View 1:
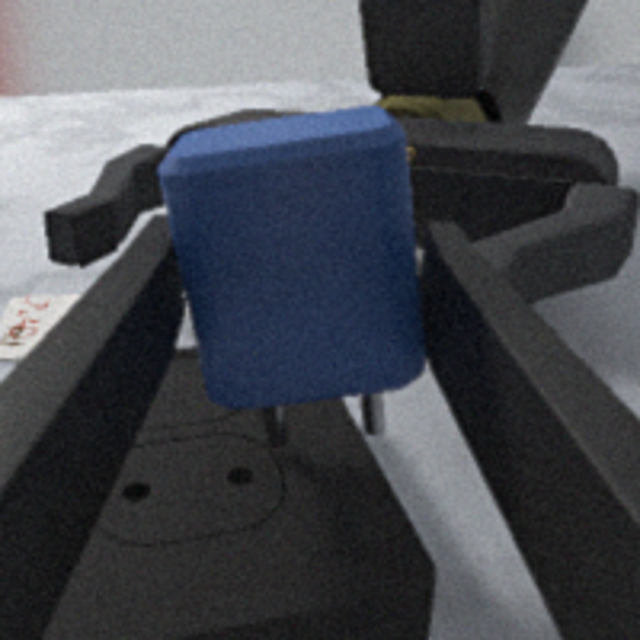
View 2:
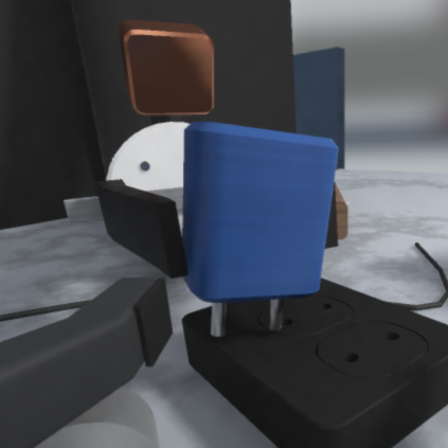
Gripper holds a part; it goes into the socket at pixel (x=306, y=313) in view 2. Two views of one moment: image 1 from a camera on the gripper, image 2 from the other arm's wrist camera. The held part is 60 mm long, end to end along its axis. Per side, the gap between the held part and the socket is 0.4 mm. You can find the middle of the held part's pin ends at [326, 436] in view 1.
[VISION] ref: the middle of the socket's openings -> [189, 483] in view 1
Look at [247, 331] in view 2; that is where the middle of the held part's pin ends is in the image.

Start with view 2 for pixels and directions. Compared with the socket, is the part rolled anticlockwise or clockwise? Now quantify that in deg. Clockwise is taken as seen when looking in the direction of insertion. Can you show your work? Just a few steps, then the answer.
Across its tip, its midline runs from [211, 335] to [280, 328]
Matched to the socket, that would run from [214, 339] to [276, 325]
So it's rolled about 14° clockwise
Answer: Clockwise, 14 deg
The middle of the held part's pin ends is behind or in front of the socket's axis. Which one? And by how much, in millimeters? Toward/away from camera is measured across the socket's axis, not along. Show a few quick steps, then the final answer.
View 2: tip at [247, 331], socket at [306, 313]
View 1: tip at [326, 436], socket at [189, 483]
Let g be the gap along the axis, d the offset away from view 2's camera, and s the offset to the right in view 2
s ≈ -20.6 mm
In view 2 it looks -5.0 mm out along the axis: 0.9 g + 0.43 d + 0.03 s = -5.0
In view 1 it looks 6.2 mm out along the axis: 0.77 g - 0.55 d + 0.32 s = 6.2
Solving: g = 3.7 mm, d = -18.0 mm
Answer: In front, 18.0 mm
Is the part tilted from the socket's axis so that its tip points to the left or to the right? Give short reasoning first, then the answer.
Tip at [247, 331]
50 mm back along its center line: [259, 170]
If it were straight, that would be at [230, 170]
The difference has a component of 28.6 px to the right
At about 3.63 px/mm, that's 28.6 / 3.63 = 7.9 mm
Its top leans asin(7.9 / 50) = 9° that way, so its tip points to the left
Answer: Left
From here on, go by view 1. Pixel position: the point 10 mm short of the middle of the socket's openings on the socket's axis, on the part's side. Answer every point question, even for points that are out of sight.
[187, 438]
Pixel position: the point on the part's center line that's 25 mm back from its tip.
[308, 322]
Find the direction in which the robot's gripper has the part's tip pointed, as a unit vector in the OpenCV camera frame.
[0.15, 0.92, 0.35]
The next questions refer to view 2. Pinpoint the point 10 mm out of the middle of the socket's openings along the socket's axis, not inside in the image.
[305, 288]
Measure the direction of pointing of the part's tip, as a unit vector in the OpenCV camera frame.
[-0.12, 0.94, 0.33]
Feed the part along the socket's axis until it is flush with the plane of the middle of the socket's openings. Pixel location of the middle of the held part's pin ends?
[248, 342]
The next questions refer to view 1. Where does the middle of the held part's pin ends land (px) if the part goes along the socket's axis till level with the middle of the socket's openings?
[325, 452]
